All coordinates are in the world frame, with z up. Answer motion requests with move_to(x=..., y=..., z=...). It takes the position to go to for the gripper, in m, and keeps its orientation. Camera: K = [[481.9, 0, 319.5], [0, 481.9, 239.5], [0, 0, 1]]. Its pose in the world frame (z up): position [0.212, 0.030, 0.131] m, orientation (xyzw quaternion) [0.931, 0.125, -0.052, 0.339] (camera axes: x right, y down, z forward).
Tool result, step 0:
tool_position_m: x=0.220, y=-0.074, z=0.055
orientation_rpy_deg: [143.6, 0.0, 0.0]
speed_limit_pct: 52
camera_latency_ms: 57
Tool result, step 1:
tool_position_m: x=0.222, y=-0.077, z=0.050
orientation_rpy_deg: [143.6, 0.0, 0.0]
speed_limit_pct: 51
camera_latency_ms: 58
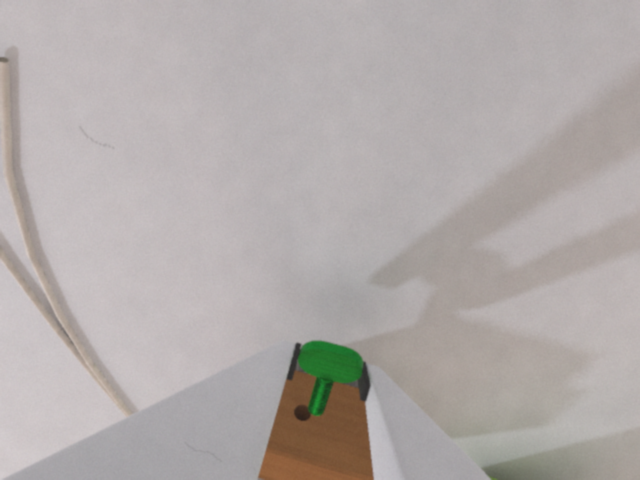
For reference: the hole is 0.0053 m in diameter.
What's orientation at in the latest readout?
[143.6, 0.0, 0.0]
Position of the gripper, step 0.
x=0.220, y=-0.074, z=0.055
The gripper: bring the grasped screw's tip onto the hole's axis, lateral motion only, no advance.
move_to(x=0.219, y=-0.077, z=0.048)
